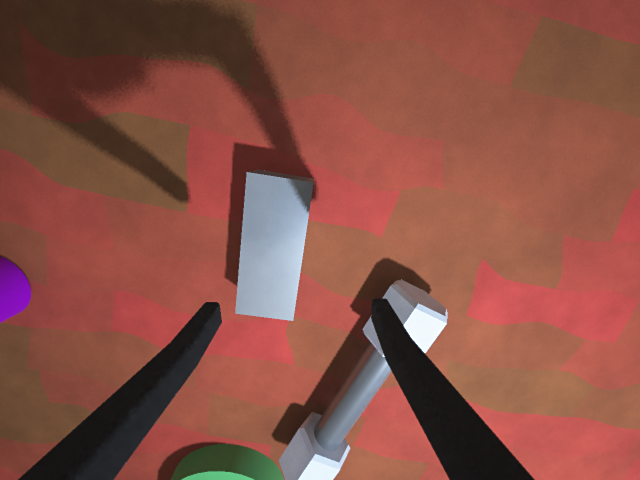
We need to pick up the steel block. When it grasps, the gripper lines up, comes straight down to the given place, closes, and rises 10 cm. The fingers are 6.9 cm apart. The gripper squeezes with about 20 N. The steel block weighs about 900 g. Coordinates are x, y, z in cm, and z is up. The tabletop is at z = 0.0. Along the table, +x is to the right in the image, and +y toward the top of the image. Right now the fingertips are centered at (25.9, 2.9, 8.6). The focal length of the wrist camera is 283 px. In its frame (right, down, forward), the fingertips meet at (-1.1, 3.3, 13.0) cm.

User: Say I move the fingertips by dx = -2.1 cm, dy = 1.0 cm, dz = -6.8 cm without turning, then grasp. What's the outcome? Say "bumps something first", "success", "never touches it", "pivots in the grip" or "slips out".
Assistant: success

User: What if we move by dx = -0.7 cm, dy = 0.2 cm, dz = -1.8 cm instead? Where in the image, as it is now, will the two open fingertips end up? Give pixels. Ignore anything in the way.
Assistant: (218, 292) and (352, 289)

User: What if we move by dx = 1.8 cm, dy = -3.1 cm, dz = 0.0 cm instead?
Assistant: (264, 369) and (405, 365)

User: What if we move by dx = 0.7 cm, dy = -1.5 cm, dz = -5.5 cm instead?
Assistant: (260, 289) and (365, 287)

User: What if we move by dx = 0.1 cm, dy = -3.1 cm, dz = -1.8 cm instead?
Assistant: (238, 345) and (363, 343)

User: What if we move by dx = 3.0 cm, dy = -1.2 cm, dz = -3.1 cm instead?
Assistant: (293, 302) and (412, 300)

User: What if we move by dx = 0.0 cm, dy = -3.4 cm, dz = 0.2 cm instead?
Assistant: (226, 377) and (368, 373)

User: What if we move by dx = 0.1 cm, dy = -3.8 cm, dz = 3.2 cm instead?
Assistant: (207, 443) and (385, 439)
